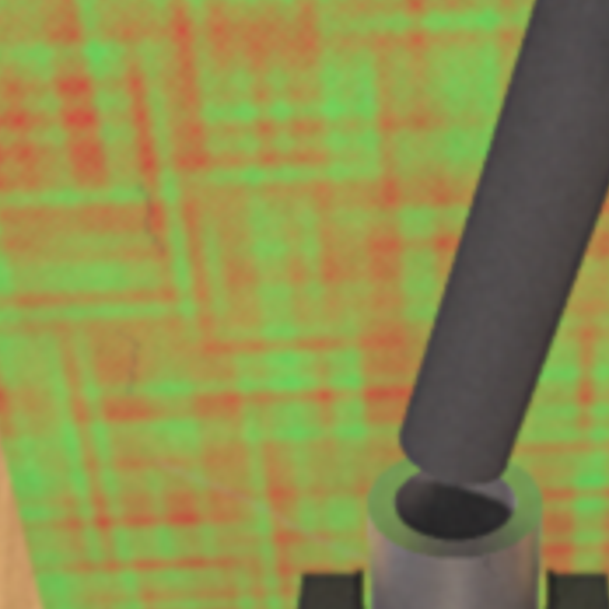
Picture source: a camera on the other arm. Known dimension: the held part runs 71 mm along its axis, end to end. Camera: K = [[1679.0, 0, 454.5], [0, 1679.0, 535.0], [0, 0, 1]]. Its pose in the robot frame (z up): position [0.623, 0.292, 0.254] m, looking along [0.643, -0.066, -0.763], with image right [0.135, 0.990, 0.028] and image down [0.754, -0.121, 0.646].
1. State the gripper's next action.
Swing the held part's back end 15° to the left, pivoting on its tip. Shift the held part 4 mm toward the viewer. Then guide it straight in.

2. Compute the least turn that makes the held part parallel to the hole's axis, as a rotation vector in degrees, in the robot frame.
[0, 0, 16]

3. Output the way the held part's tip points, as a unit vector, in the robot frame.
[0.92, -0.40, 0.01]

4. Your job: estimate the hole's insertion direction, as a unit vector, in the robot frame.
[0.99, -0.14, 0.01]

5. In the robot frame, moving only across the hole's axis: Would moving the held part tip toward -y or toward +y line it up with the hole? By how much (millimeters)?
0 mm
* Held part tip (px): (453, 449)
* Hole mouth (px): (454, 501)
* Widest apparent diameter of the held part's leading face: 113 px
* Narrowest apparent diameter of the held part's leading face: 64 px
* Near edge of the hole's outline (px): (455, 540)
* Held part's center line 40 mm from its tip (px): (586, 60)
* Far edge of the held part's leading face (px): (453, 416)
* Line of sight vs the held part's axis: 55°
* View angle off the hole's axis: 51°
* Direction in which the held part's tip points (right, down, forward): [-0.27, 0.75, 0.61]
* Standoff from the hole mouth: 3 mm
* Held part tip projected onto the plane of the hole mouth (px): (453, 477)
